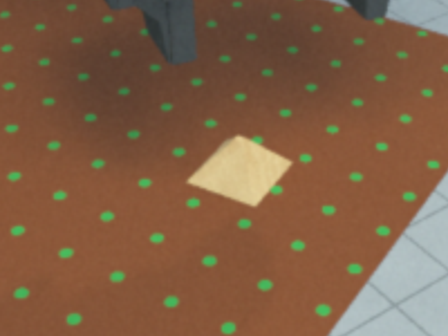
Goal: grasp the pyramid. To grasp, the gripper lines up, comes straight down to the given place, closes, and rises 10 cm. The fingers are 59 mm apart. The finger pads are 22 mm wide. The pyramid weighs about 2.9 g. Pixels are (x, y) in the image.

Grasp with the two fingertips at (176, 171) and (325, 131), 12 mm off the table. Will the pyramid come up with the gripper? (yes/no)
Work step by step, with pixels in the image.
Way in: clear.
The fingers overlap it by 3 mm from their tips.
They meet a corner or a slope.
That's too steep for friction to hold.
Answer: no
